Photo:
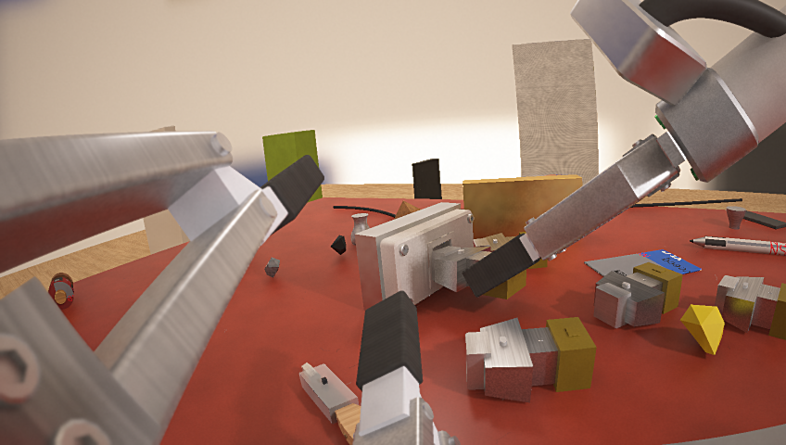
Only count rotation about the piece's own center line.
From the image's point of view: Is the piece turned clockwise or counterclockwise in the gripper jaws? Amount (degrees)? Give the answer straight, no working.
0.0°
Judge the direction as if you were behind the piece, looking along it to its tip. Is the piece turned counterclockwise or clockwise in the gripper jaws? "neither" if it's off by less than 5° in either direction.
neither
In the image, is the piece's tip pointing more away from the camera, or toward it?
Away
